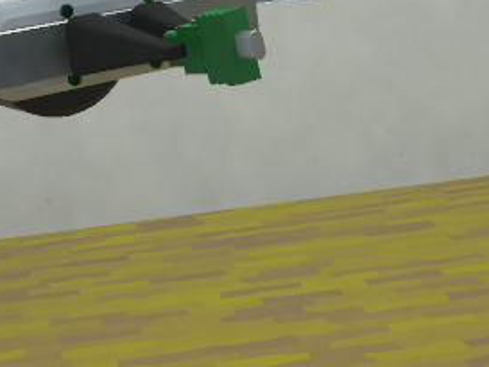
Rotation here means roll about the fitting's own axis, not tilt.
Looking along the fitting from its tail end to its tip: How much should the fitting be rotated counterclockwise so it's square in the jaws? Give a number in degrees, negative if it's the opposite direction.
4.2
